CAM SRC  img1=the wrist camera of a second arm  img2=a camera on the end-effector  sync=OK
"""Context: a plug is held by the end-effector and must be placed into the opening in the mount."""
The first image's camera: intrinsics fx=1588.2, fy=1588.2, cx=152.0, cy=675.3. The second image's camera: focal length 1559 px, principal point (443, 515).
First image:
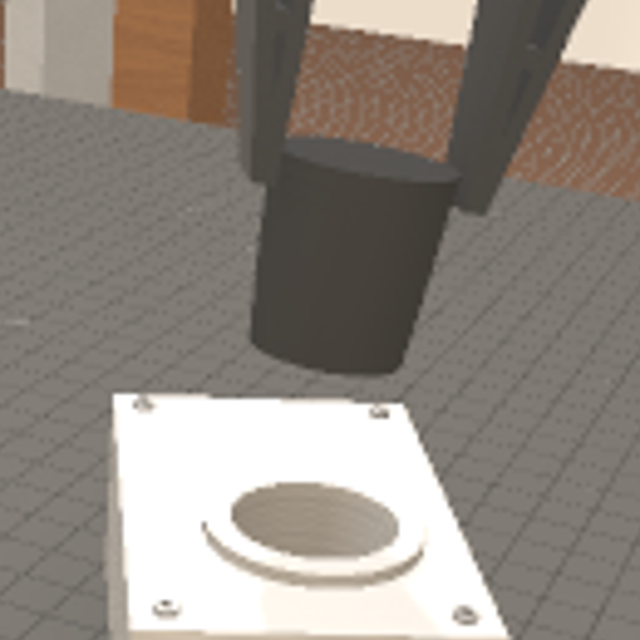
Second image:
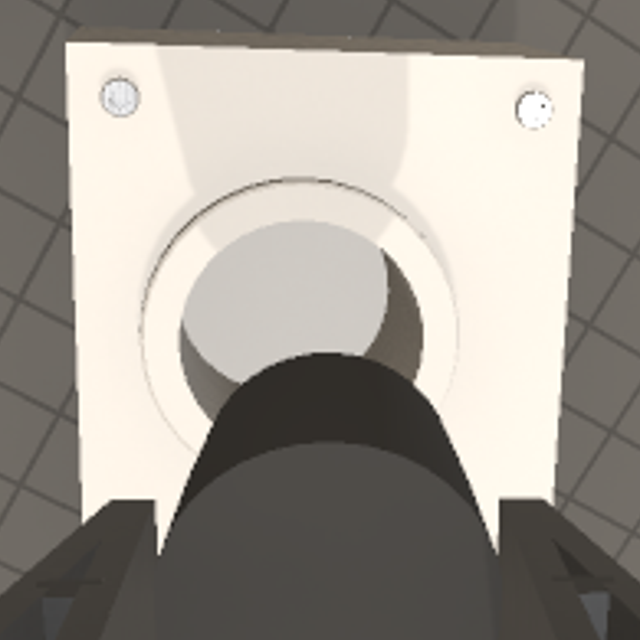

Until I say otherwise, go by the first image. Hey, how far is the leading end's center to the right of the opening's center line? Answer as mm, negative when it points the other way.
-1.6

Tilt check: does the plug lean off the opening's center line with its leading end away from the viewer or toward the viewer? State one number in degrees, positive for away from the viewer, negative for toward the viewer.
-5

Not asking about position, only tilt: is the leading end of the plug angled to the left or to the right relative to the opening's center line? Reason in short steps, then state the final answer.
Leading end at (325, 350)
20 mm back along its center line: (352, 222)
If it were straight, that would be at (340, 223)
The difference has a component of 11.2 px to the right
At about 6.65 px/mm, that's 11.2 / 6.65 = 1.7 mm
Its rear end leans asin(1.7 / 20) = 5° that way, so its leading end points to the left
Answer: left

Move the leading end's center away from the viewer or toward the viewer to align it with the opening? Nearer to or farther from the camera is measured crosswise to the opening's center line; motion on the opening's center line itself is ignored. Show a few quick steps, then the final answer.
The first image: leading end at (325, 350), opening at (314, 519)
The second image: leading end at (328, 470), opening at (302, 342)
Let g be the gap along the axis, d the offset away from the first image's camera, and s the offset to the right in the first image
s ≈ -1.6 mm
In the first image it looks 26.5 mm out along the axis: 0.9 g + 0.44 d = 26.5
In the second image it looks 12.7 mm out along the axis: 0.25 g + 0.83 d - 0.5 s = 12.7
Solving: g = 26.3 mm, d = 6.4 mm
Answer: toward
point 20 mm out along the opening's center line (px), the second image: (319, 388)
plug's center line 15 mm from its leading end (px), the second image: (329, 532)
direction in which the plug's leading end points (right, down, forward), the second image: [-0.07, -0.40, 0.91]
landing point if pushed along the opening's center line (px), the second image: (305, 399)
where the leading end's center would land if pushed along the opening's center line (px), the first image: (307, 500)

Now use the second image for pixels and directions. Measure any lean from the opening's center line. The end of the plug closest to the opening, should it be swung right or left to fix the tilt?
It should be swung left.

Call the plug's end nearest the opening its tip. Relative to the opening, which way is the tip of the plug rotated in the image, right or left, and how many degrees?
Right, 7 degrees
